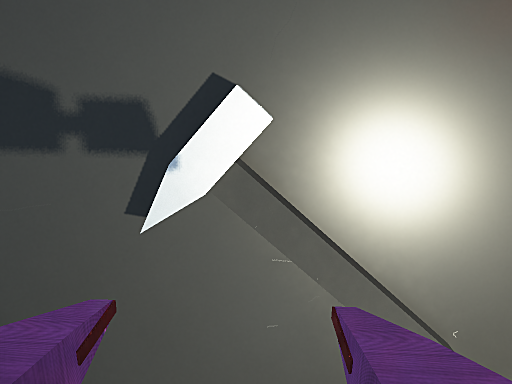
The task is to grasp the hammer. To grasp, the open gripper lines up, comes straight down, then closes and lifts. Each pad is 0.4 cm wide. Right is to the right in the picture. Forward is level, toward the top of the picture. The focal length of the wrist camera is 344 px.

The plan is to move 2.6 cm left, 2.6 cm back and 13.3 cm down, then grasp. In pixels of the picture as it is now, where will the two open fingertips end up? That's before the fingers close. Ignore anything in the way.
[160, 227] and [256, 230]

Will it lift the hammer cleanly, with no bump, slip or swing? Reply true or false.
false
